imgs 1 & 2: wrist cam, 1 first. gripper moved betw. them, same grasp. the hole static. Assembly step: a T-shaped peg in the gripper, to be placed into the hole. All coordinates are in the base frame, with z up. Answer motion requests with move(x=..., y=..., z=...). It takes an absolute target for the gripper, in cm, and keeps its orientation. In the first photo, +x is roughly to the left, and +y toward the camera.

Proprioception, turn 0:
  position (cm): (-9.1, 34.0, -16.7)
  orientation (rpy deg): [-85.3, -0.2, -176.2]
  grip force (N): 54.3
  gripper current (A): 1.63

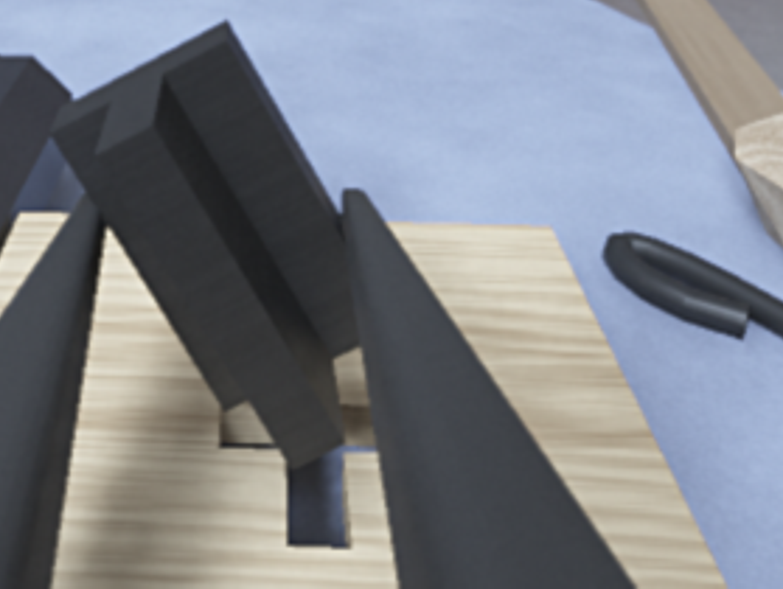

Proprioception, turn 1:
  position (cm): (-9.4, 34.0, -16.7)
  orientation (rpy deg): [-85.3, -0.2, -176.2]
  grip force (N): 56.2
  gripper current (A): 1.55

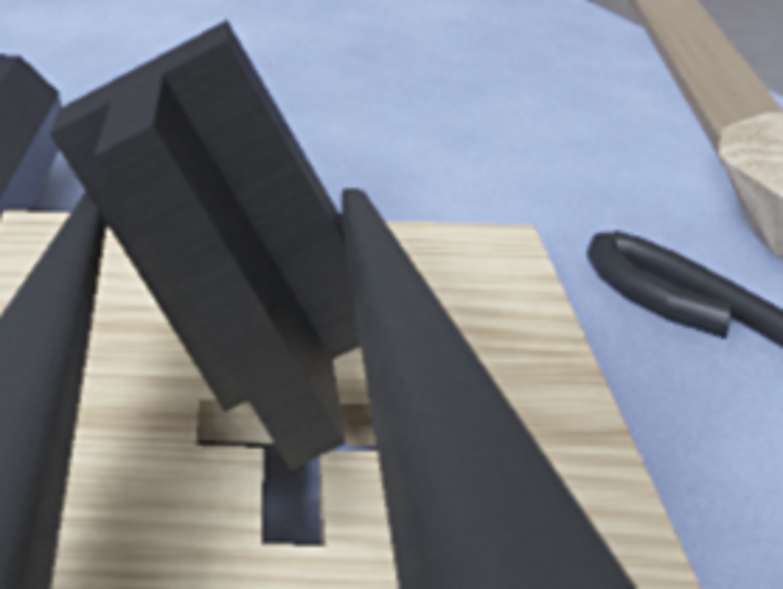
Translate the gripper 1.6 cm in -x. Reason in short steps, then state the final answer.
Now at (-9.4, 34.0, -16.7)
Move by (-1.6, 0.0, 0.0)
x: -9.4 - 1.6 = -11.0
y: 34.0 + 0.0 = 34.0
z: -16.7 + 0.0 = -16.7
Final answer: move(x=-11.0, y=34.0, z=-16.7)

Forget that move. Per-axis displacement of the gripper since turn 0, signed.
(-0.3, 0.0, 0.0)
